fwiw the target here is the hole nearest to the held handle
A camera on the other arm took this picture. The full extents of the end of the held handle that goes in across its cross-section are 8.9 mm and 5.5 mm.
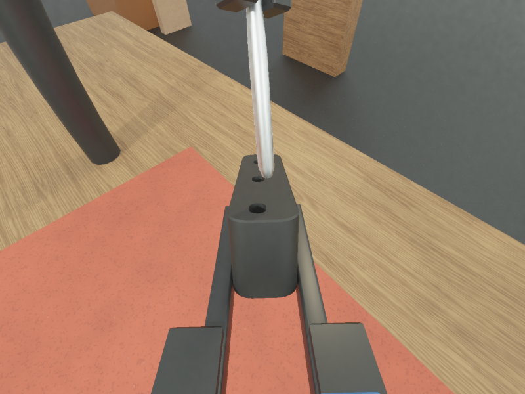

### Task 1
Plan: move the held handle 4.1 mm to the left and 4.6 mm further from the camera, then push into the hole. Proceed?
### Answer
Not yet. That move goes the wrong way. Swing the held handle's tail end 3° to the right and 2° nearer to the camera, pivoting on its leading end. Turn it 18° clockwise, as seen from its tail end. Shift the held handle 4.1 mm to the left and 4.6 mm nearer to the camera. Then guide it straight in.
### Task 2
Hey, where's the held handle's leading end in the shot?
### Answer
[267, 176]
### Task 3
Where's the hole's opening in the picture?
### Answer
[257, 208]
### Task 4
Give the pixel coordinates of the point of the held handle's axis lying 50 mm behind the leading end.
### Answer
[256, 32]
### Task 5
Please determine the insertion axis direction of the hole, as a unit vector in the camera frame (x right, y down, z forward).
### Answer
[0.03, 0.93, 0.37]
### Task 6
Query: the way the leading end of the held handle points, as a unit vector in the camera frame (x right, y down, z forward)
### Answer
[0.08, 0.94, 0.34]
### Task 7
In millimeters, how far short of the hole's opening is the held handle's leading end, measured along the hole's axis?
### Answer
11.7 mm
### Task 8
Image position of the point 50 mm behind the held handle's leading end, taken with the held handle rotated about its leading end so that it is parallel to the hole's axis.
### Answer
[264, 30]
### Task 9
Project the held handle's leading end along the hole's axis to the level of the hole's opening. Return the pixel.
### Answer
[267, 203]
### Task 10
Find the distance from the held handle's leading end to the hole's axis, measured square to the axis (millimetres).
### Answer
6.2 mm
